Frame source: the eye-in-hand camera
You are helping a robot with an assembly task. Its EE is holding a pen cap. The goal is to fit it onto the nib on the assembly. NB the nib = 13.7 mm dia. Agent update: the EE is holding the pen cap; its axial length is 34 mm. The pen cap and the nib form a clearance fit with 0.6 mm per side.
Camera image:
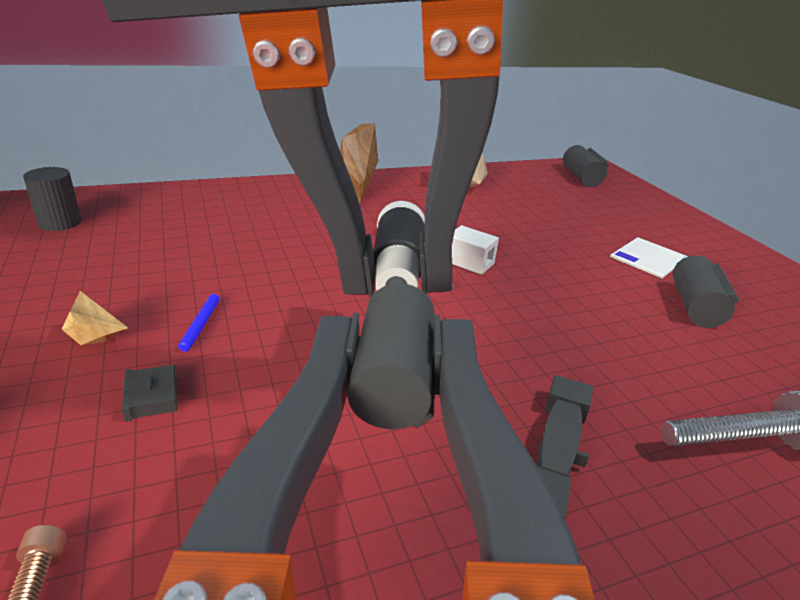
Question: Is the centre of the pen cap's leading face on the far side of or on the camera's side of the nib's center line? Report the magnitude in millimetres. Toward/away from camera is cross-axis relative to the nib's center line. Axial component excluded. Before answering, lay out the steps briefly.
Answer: Leading end at x=400, y=311, nib at x=395, y=302
Gap along the axis ≈ 8.6 mm
Pushed straight on, it lands at x=401, y=295
Its miss has a component of 7.2 px towards the camera
Scale that way ≈ 3.03 px/mm
Offset = 7.2 / 3.03 = 2.4 mm
=> camera's side, 2.4 mm
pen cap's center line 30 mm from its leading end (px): x=390, y=385
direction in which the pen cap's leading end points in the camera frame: [0.08, -0.52, 0.85]
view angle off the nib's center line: 32°
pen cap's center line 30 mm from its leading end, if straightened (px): x=396, y=385
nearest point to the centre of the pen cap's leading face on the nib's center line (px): x=393, y=318
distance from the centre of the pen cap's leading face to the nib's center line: 2.9 mm
